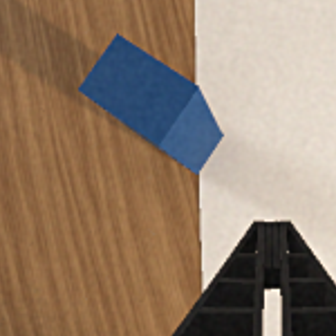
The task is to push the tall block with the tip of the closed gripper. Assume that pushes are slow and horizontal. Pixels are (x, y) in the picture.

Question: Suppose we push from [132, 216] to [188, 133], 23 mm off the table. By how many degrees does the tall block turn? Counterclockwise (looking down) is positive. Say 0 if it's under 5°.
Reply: 39
